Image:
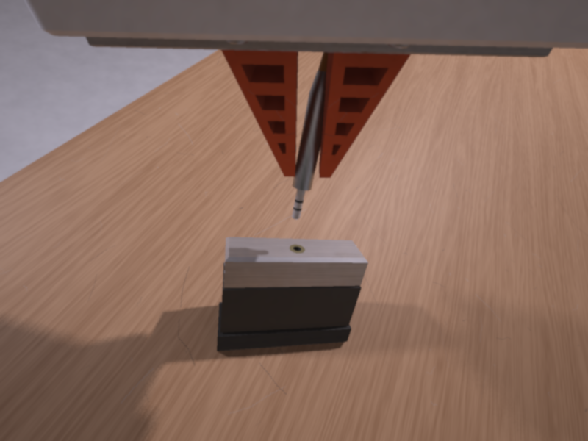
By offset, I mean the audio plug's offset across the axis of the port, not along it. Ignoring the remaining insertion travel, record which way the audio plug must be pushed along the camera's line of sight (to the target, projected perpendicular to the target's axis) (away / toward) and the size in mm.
Away, 4 mm
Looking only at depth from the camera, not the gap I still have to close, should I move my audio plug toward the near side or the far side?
Toward the far side.
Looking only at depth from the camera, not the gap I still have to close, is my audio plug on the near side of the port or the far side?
It's on the near side.
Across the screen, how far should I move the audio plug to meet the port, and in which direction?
3 mm to the right
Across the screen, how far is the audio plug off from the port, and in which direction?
3 mm to the left
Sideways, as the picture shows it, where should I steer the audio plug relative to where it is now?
Further right
